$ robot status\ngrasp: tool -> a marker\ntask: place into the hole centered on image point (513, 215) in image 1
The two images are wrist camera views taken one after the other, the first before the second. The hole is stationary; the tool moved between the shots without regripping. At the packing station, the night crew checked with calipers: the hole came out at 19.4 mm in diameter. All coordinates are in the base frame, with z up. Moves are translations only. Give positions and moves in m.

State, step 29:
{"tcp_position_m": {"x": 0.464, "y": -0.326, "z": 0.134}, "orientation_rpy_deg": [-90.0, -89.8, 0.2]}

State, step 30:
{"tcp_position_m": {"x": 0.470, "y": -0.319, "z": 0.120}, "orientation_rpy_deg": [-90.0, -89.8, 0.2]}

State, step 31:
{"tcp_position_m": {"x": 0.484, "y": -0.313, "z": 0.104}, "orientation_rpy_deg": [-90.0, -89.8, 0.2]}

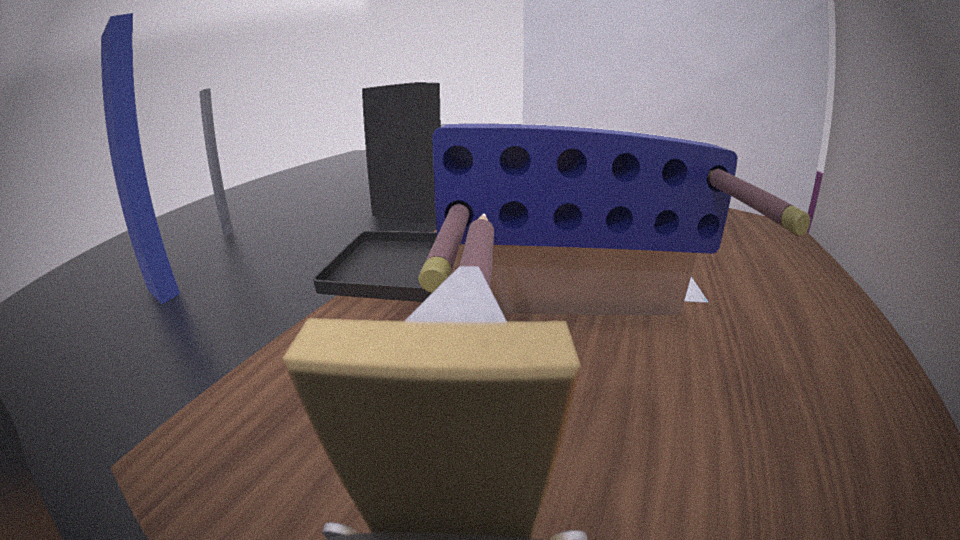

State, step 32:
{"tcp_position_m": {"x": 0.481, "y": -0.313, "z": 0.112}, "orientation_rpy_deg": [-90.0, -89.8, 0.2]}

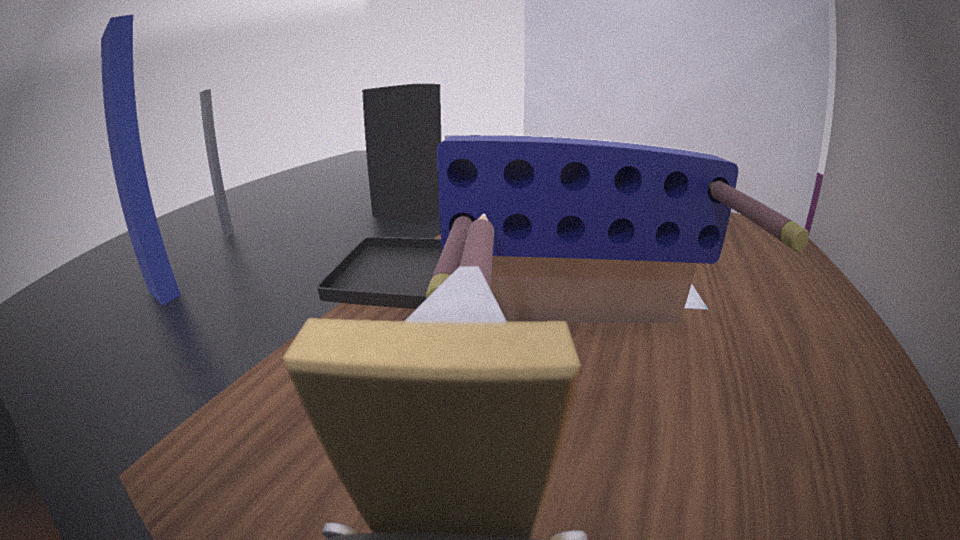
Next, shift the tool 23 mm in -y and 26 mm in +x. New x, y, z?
{"x": 0.507, "y": -0.336, "z": 0.112}
